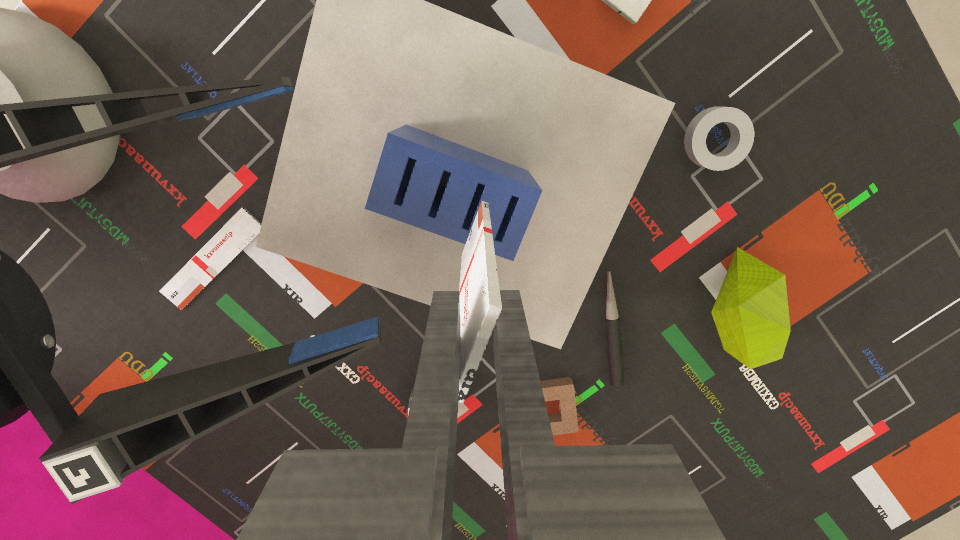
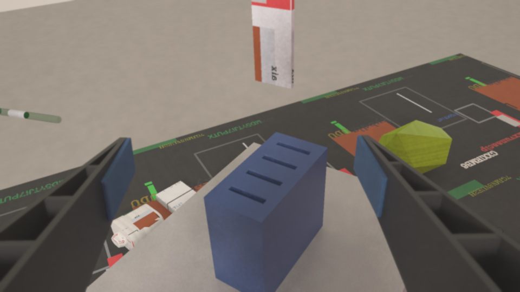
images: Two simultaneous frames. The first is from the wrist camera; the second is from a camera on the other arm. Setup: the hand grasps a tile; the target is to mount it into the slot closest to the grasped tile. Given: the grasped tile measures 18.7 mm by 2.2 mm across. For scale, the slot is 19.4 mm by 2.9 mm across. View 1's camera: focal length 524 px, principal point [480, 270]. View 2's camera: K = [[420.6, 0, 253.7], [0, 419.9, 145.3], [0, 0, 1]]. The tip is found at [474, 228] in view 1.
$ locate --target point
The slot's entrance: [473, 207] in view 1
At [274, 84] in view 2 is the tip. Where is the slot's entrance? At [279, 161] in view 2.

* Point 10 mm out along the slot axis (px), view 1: [473, 212]
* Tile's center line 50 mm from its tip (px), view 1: [475, 281]
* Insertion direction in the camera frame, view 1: [-0.01, -0.32, 0.95]
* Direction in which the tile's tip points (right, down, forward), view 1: [-0.01, -0.32, 0.95]
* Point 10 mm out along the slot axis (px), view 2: [278, 145]
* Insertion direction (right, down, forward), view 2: [0.05, 0.83, 0.56]
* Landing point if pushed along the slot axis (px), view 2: [275, 160]
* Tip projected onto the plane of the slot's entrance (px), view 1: [474, 202]
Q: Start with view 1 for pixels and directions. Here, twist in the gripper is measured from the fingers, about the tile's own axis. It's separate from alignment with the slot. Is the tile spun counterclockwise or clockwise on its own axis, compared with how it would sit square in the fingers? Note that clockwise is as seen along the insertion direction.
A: Clockwise
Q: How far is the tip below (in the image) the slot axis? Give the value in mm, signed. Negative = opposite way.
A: -1.9
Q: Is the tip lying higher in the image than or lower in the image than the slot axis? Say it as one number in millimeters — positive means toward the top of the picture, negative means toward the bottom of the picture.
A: 1.9
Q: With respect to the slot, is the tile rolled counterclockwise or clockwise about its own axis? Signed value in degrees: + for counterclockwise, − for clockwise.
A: 0
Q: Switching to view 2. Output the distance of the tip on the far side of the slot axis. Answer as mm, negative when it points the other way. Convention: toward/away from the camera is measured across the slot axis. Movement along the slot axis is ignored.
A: 0.9
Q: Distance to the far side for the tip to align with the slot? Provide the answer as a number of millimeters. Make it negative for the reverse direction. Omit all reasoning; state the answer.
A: -0.9
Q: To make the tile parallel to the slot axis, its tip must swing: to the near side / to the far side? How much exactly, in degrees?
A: 0°
